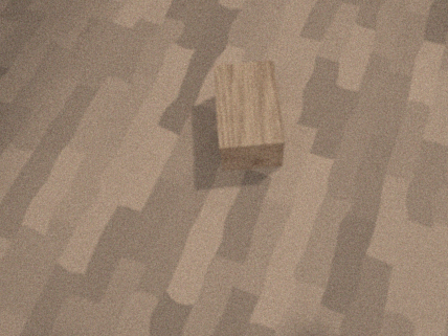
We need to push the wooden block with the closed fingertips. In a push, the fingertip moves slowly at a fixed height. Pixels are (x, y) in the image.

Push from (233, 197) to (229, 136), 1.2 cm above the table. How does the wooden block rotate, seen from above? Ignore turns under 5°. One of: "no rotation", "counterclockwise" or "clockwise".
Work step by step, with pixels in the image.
In the image, it goes mostly up.
The center of mass is at (248, 116).
The push's line passes left of the center of mass.
Pushing up, left of the center of mass, turns it clockwise.
Answer: clockwise
